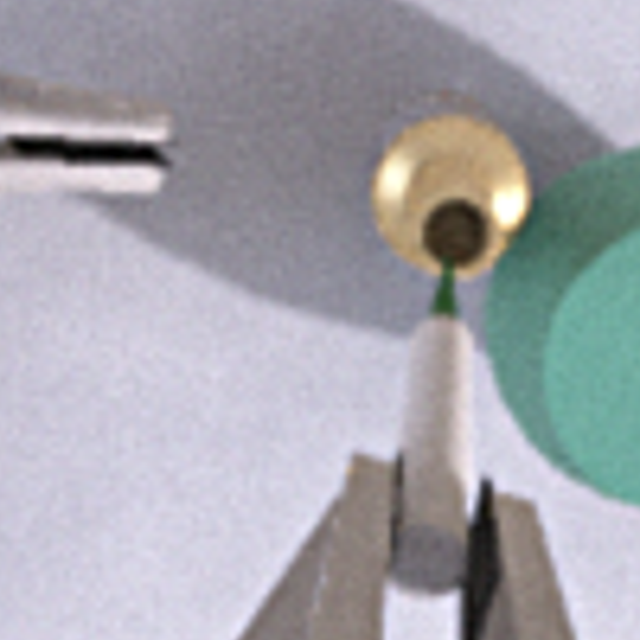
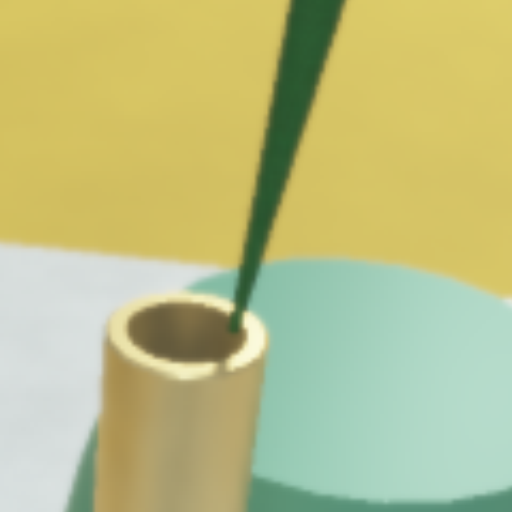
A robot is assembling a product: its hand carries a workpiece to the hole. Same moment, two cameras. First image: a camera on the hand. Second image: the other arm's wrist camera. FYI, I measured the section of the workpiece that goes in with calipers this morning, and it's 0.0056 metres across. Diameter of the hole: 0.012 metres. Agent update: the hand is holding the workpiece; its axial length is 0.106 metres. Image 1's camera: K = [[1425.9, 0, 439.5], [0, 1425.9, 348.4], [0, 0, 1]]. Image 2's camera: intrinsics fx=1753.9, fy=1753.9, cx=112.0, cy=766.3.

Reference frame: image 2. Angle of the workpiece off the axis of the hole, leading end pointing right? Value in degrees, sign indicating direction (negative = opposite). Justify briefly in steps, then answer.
Leading end at x=233, y=330
30 mm back along its center line: x=311, y=24
If it were straight, that would be at x=269, y=14
The difference has a component of 42.2 px right
At about 11.82 px/mm, that's 42.2 / 11.82 = 3.6 mm
Its rear end leans asin(3.6 / 30) = 7° that way, so its leading end points left
Answer: -7

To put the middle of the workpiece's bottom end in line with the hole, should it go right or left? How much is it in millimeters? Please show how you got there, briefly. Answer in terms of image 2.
Leading end at x=233, y=330, hole at x=186, y=332
Gap along the axis ≈ 0.9 mm
Pushed straight in, it lands at x=232, y=339
Its miss has a component of 46.4 px right
Scale that way ≈ 10.3 px/mm
Offset = 46.4 / 10.3 = 4.5 mm
Answer: 4.5 mm left
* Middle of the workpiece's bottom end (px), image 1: x=448, y=259
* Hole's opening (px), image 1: x=456, y=233
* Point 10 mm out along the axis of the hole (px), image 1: x=457, y=243
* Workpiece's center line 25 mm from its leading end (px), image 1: x=444, y=307
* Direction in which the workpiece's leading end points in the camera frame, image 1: [0.03, -0.35, 0.94]
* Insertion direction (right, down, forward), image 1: [-0.01, -0.24, 0.97]
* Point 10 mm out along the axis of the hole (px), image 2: x=195, y=236
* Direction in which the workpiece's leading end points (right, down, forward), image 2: [-0.17, 0.69, 0.70]
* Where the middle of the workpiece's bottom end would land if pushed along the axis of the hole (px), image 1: x=448, y=258
